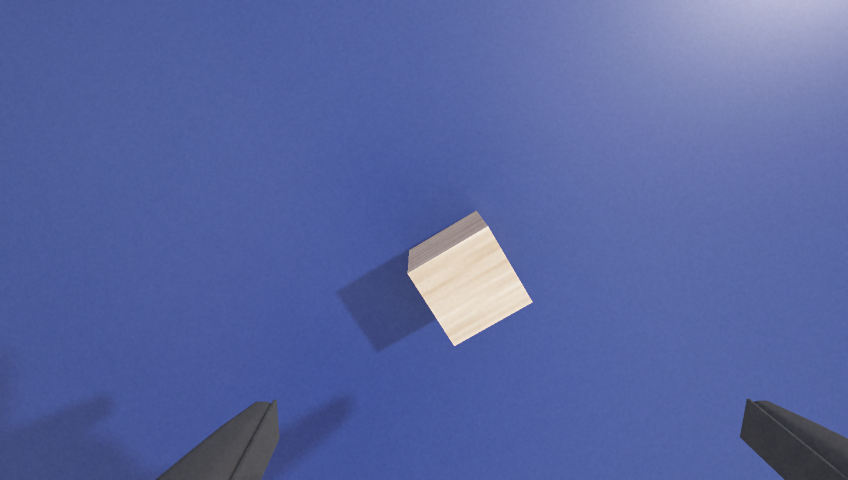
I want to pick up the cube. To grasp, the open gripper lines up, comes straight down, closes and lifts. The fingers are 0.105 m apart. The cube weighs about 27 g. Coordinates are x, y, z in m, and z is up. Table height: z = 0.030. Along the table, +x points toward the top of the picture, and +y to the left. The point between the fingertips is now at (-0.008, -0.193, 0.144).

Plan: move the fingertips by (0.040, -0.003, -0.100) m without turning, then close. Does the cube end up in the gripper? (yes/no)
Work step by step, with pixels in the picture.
Open fingertips: (348, 188) and (600, 190)
Their height above the table: 0.014 m
Way in: clear.
Between the pads: nothing. They close 0.006 m to the side of it.
Answer: no
